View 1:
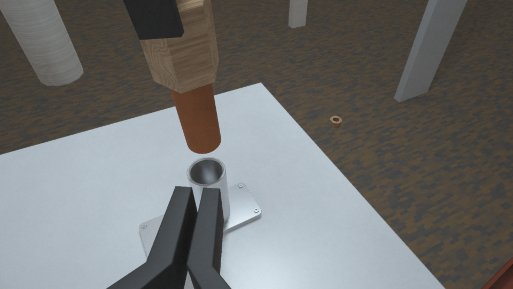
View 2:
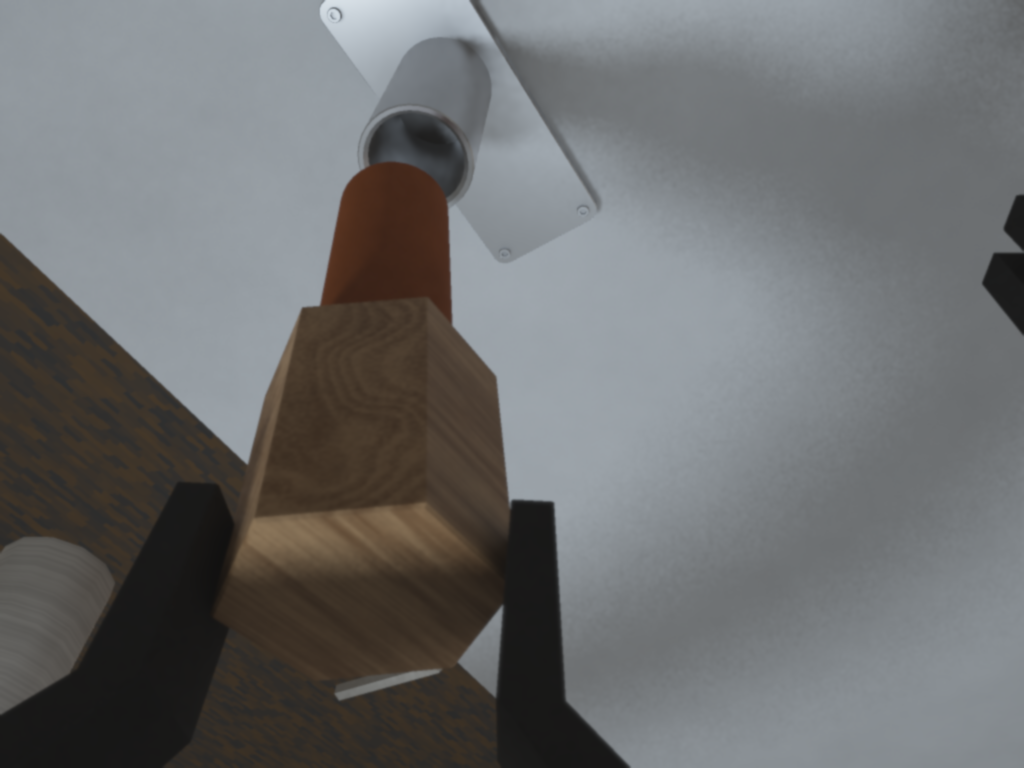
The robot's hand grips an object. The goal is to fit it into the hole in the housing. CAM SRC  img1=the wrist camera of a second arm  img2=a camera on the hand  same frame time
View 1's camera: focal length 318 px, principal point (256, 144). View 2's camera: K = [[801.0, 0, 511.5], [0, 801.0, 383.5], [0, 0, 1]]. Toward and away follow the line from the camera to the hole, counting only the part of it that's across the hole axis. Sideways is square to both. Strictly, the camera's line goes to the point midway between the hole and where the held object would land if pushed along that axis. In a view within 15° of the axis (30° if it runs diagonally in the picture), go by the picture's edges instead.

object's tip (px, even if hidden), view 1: (204, 141)
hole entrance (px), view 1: (206, 170)
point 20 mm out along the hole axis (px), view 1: (203, 154)
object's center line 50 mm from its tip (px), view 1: (193, 96)
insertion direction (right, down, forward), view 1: [0.01, 0.72, 0.70]
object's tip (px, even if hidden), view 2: (394, 209)
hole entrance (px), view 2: (415, 162)
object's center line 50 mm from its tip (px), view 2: (386, 317)
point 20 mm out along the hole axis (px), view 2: (404, 192)
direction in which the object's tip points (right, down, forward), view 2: [-0.08, -0.63, 0.78]
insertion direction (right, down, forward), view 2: [0.06, -0.63, 0.78]
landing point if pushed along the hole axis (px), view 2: (416, 153)
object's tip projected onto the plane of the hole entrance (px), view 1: (209, 170)
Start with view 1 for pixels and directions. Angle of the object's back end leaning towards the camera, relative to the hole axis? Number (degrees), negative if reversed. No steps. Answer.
7.5
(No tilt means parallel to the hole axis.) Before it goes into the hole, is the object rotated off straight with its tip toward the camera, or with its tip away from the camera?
It's rotated with its tip away from the camera.
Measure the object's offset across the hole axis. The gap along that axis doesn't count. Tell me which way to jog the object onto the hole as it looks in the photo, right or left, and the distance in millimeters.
Left, 2.6 millimeters
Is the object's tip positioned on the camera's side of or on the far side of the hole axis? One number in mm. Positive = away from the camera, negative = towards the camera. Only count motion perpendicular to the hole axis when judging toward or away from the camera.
-1.2
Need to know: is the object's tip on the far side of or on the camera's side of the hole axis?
camera's side
